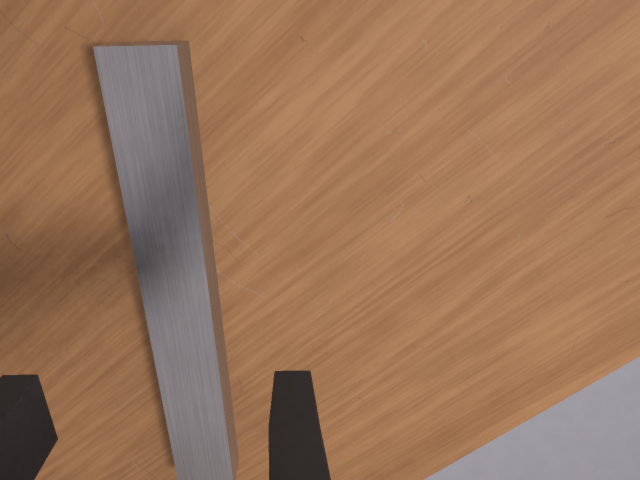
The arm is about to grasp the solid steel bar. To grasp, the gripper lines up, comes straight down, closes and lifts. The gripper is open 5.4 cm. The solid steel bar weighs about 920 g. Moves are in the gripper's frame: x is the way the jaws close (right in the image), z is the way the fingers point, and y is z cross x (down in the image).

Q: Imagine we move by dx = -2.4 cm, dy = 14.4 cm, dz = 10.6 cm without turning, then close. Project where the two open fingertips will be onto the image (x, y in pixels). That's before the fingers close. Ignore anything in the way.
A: [160, 471] and [259, 469]

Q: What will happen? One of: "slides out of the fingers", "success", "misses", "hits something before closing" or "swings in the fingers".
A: swings in the fingers

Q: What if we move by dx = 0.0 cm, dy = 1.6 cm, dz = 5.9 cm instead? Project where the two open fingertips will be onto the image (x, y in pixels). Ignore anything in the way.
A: [137, 322] and [290, 320]

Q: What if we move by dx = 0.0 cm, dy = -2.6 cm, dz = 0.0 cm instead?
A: [19, 315] and [270, 311]

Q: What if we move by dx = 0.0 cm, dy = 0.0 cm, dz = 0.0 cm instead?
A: [48, 407] and [276, 404]

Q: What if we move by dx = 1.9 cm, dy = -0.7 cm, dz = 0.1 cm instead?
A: [126, 381] and [357, 378]

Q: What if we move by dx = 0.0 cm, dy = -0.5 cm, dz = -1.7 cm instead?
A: [5, 450] and [269, 446]
